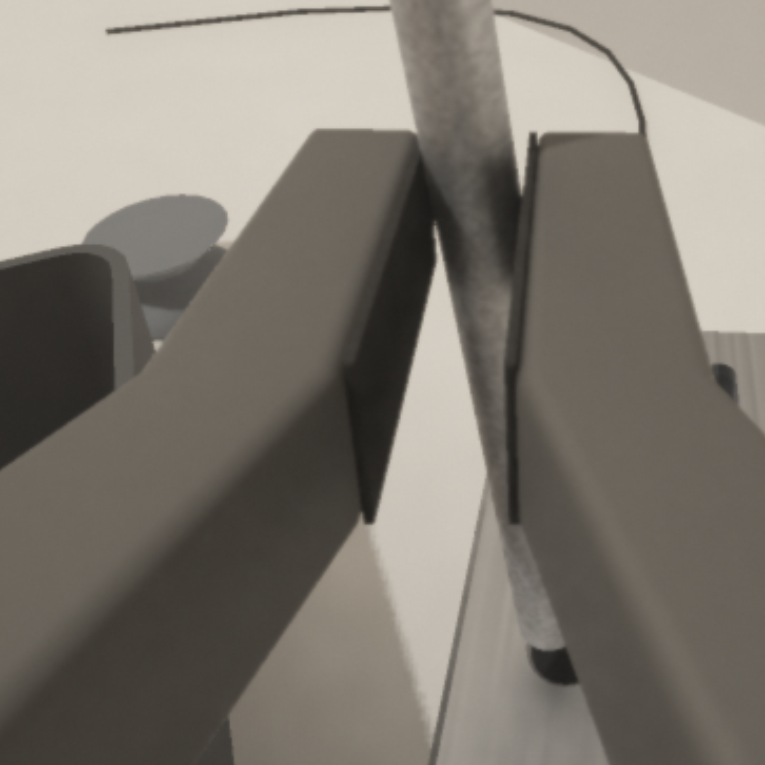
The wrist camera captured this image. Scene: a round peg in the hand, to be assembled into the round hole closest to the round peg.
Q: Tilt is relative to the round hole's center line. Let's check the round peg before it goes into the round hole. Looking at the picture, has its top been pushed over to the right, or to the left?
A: Left
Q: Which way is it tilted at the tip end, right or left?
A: right
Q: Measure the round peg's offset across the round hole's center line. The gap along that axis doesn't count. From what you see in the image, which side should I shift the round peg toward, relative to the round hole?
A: The right
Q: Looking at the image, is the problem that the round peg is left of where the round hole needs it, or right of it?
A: It's left of it.
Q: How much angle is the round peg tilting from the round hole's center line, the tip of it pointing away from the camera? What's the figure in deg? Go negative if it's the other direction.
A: -3.2
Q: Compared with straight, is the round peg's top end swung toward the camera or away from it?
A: The top end is swung away from the camera.
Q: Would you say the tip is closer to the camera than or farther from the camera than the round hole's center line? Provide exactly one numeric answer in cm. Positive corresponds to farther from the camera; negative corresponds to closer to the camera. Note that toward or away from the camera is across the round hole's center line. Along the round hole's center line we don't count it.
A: -0.03
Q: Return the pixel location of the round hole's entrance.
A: (566, 645)
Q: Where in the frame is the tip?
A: (553, 623)
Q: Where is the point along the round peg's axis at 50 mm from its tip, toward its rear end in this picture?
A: (482, 229)
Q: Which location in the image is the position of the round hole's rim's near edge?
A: (568, 681)
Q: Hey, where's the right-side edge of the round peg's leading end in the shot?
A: (577, 620)
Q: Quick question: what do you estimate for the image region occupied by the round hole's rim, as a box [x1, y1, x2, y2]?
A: [530, 610, 603, 681]
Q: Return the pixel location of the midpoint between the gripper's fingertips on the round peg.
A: (481, 198)
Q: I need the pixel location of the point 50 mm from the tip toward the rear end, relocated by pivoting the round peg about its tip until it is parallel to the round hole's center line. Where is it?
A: (536, 244)
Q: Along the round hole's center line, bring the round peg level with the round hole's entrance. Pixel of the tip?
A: (554, 648)
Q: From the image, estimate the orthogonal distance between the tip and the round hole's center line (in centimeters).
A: 0.14 cm
